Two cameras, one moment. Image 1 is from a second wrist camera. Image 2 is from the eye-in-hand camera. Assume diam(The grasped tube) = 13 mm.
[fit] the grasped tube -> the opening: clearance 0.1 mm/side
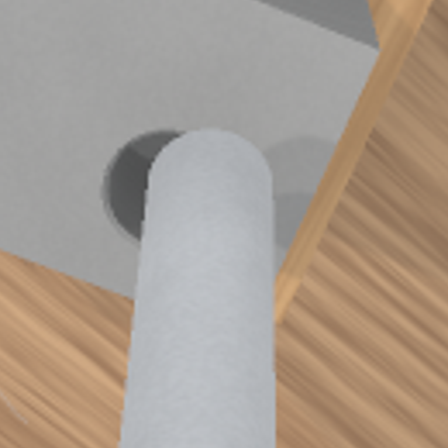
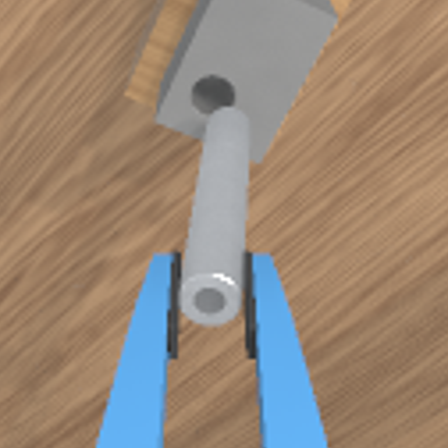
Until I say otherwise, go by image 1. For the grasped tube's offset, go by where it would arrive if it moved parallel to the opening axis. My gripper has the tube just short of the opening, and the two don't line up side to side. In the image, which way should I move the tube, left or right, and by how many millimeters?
Left, 5 mm
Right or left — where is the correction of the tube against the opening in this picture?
Left
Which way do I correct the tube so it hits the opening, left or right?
left
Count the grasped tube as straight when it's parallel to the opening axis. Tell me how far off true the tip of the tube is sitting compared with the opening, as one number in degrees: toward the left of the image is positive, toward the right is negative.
-2°
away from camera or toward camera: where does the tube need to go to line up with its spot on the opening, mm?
away from camera, 5 mm
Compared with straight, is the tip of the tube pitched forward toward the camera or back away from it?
The tip is pitched forward toward the camera.
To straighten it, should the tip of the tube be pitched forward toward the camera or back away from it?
The tip should be pitched back away from the camera.
